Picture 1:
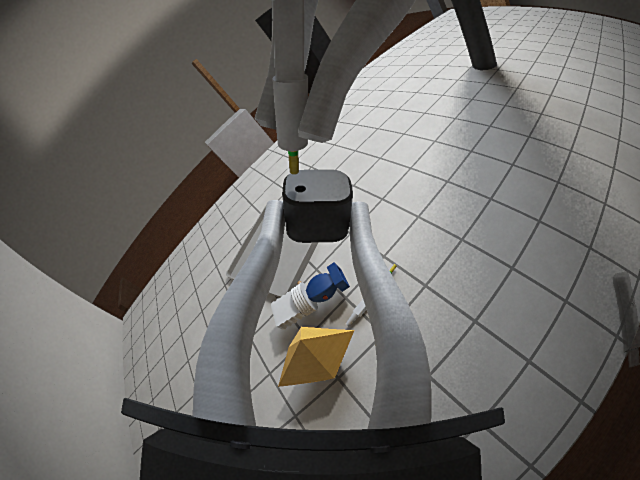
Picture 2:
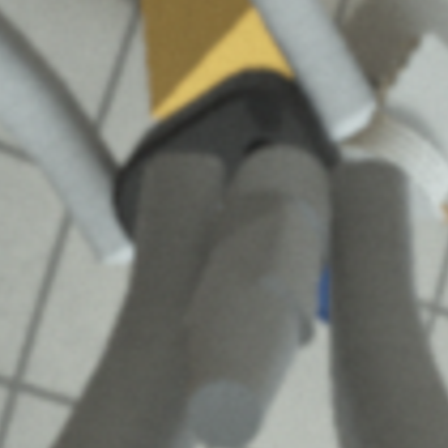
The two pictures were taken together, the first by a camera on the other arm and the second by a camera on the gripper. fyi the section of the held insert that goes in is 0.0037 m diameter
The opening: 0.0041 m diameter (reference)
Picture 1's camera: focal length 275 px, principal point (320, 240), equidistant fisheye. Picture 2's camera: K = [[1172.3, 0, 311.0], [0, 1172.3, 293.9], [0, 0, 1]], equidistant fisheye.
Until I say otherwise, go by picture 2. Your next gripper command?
Tilt the held insert's back end 2° toward the bottom of the picture, pivoting on its tip. Move the held insert 3.3 mm to the left and 1.2 mm toward the top of the picture. Then slide it straight in.
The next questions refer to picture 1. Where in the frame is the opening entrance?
(300, 188)
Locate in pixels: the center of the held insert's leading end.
(294, 171)
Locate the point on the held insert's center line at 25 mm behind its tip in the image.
(291, 112)
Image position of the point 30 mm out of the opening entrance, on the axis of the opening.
(297, 117)
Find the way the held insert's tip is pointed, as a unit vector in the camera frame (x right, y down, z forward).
[-0.02, 0.61, 0.79]
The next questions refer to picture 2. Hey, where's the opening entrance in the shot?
(260, 153)
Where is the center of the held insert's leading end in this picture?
(286, 173)
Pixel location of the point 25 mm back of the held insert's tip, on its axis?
(275, 218)
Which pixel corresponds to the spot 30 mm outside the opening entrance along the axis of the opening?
(250, 213)
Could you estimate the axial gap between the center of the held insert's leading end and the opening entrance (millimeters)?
6.3 mm
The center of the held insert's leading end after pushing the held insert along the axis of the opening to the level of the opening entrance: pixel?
(287, 162)
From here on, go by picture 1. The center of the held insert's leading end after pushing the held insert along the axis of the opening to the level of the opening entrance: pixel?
(295, 184)
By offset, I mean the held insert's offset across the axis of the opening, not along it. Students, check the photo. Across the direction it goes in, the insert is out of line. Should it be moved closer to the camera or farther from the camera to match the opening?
Closer
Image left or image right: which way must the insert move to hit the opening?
Image right
